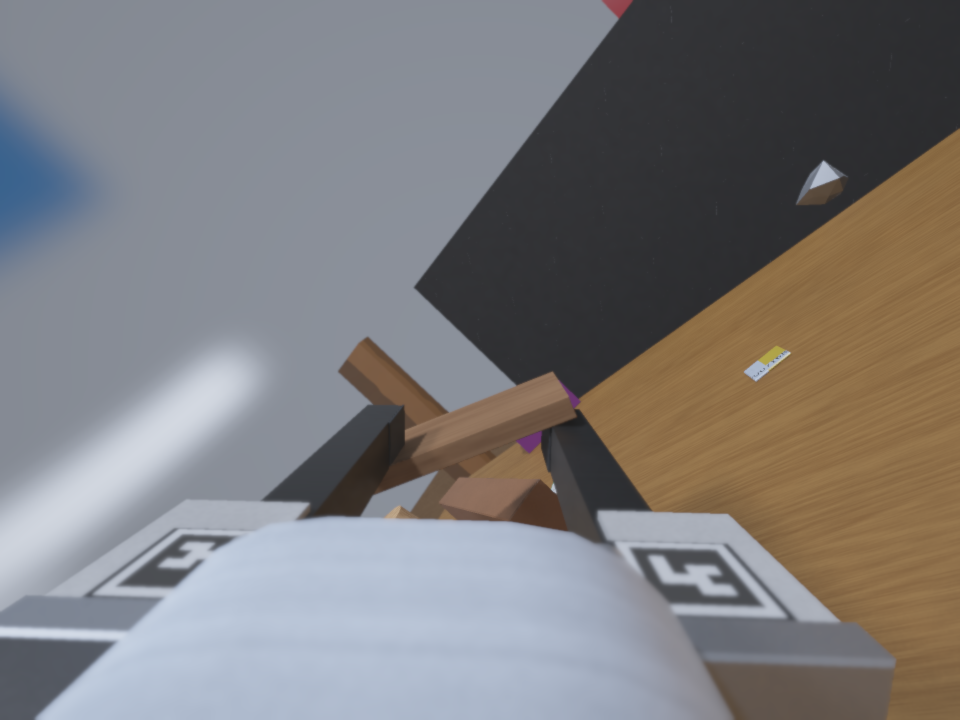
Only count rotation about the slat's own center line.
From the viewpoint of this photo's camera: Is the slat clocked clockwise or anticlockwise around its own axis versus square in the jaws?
anticlockwise
